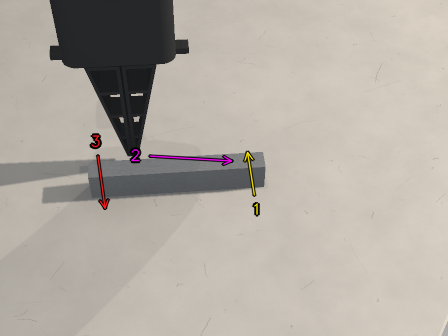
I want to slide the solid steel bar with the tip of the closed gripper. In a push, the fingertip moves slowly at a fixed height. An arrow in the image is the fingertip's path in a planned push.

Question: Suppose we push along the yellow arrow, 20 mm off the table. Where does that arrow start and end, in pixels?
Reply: From (254, 195) to (247, 152)

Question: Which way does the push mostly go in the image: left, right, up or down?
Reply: up

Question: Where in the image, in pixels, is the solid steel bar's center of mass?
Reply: (177, 174)

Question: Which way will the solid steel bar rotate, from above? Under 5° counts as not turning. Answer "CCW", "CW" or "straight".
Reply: CCW
